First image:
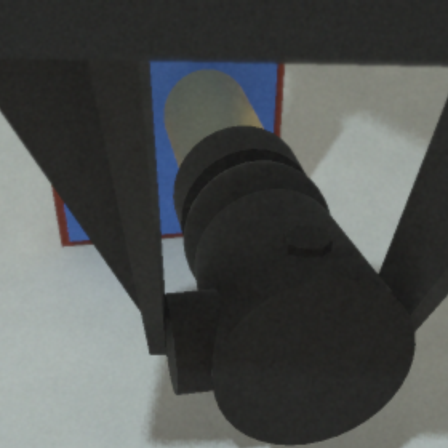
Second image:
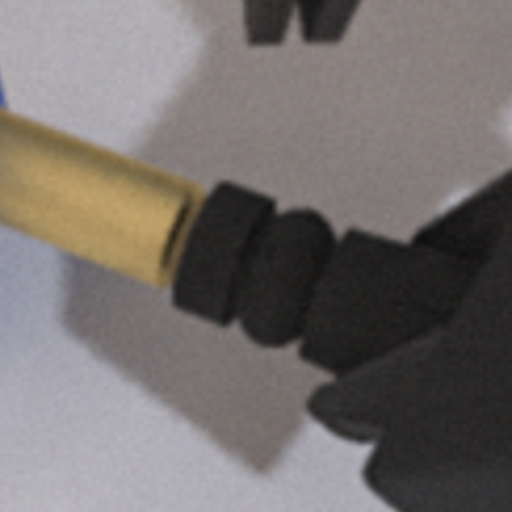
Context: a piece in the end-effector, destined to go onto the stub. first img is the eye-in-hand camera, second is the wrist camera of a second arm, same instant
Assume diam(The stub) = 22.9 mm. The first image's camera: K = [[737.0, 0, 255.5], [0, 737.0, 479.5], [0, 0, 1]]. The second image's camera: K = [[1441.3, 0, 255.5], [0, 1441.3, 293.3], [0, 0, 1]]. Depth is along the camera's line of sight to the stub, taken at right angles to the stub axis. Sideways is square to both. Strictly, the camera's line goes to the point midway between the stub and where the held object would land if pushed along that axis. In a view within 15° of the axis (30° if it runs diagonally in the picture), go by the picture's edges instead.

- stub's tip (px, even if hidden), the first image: (248, 212)
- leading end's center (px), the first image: (238, 192)
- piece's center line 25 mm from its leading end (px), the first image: (265, 256)
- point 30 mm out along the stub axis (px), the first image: (282, 288)
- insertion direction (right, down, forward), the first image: [-0.22, -0.73, 0.65]
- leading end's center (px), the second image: (200, 244)
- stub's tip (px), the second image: (188, 239)
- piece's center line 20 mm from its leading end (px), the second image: (293, 280)
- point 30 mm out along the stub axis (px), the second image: (324, 292)
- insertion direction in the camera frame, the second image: [-0.92, -0.36, 0.17]
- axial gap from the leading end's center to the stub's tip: 0.44 cm
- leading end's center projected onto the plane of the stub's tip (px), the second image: (180, 236)
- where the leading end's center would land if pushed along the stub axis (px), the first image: (233, 182)
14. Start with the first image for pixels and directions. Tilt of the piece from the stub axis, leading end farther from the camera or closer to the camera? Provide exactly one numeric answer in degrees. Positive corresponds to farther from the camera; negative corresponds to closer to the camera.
0
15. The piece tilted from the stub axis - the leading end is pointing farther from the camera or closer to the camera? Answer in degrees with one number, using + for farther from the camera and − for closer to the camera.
0
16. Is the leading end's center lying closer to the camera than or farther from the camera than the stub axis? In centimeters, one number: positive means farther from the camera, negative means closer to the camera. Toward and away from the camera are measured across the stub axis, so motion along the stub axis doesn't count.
-0.77
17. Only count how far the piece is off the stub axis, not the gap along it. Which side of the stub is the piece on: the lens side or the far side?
the lens side
